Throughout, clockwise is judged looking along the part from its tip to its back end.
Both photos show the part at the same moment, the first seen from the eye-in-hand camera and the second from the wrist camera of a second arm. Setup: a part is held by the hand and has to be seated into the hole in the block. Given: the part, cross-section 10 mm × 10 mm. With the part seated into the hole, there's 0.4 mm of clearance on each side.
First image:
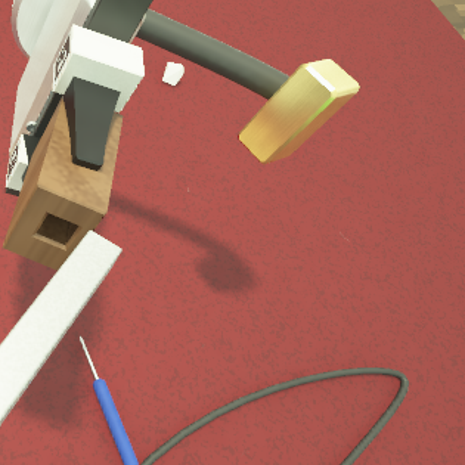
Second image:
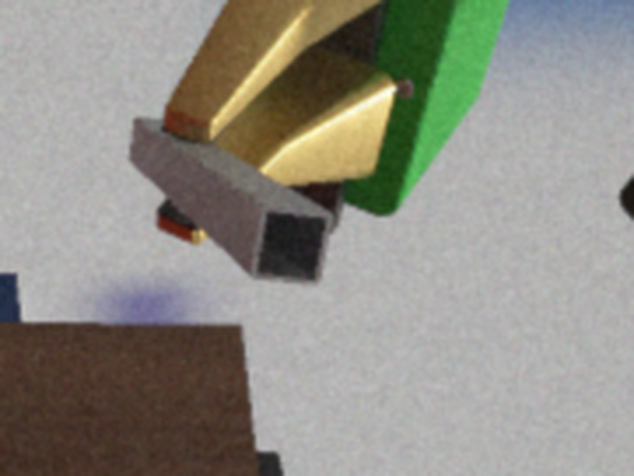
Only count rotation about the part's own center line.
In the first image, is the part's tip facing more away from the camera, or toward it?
away
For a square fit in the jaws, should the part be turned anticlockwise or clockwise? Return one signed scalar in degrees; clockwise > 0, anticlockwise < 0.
-11
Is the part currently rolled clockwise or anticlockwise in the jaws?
clockwise
